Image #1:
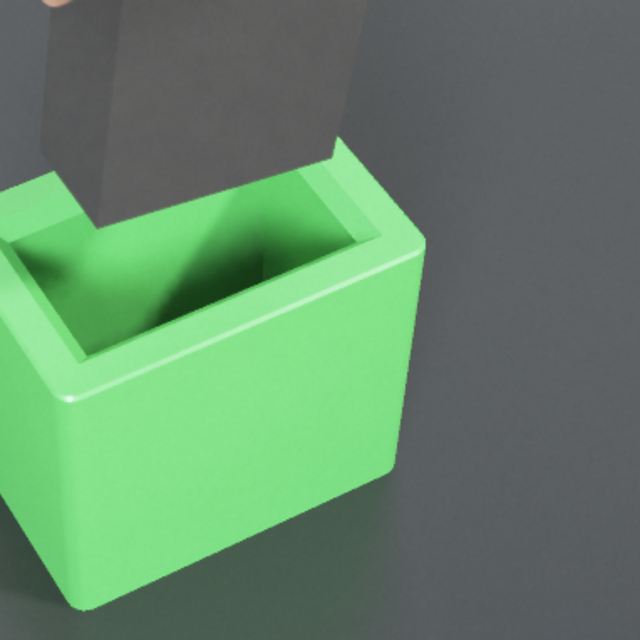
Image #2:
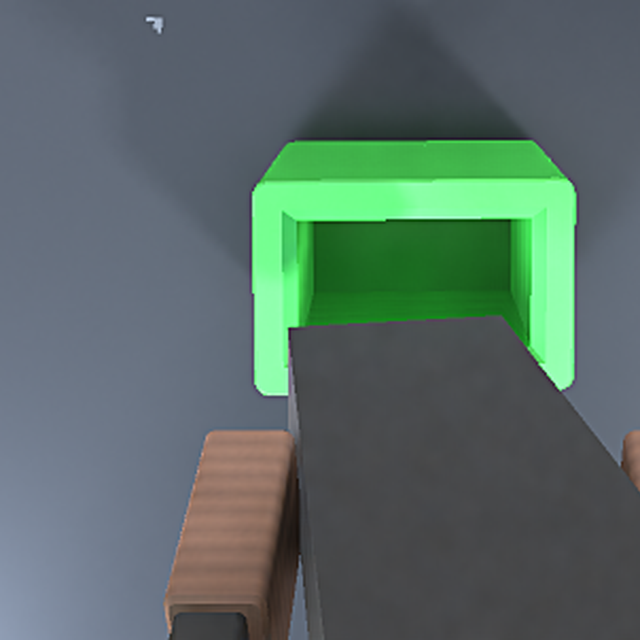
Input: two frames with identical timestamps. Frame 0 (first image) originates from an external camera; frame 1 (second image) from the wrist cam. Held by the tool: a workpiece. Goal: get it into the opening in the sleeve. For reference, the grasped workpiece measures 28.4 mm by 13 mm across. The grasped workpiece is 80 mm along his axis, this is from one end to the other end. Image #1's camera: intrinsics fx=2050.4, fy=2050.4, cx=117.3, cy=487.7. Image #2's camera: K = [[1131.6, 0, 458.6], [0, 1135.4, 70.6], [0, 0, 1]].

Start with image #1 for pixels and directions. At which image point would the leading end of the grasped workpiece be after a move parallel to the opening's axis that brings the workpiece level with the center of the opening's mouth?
(185, 273)

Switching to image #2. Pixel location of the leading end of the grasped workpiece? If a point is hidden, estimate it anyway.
(395, 367)

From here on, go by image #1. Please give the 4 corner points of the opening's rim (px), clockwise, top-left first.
(7, 230), (270, 125), (358, 230), (86, 345)

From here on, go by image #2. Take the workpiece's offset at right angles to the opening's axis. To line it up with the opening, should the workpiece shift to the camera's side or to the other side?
the camera's side

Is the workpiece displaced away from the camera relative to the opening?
Yes

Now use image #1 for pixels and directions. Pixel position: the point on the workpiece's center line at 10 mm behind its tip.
(197, 86)

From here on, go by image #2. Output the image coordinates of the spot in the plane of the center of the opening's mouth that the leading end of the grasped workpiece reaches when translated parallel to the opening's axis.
(395, 327)

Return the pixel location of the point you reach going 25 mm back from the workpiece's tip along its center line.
(424, 440)

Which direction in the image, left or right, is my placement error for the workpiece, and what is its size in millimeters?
Left, 3.0 mm

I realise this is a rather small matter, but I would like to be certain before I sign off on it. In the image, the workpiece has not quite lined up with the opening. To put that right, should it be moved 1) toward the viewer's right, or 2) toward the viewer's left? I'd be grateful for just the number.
1

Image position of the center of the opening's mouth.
(415, 287)

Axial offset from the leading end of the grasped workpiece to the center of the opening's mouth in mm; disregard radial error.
17.7 mm

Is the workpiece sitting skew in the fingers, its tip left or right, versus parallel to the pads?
Left

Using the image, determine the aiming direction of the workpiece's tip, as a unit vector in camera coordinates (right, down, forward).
[-0.18, -0.07, 0.98]

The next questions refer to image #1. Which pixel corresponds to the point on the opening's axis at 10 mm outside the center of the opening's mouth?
(182, 168)

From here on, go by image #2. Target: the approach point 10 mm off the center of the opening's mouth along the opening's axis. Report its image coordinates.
(416, 306)

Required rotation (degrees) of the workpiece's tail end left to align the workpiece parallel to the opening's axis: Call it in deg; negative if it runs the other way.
7.5

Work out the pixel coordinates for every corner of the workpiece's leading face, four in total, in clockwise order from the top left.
(293, 331), (494, 320), (493, 402), (294, 416)

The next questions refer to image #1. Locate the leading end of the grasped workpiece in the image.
(186, 160)

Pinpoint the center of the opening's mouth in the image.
(182, 230)
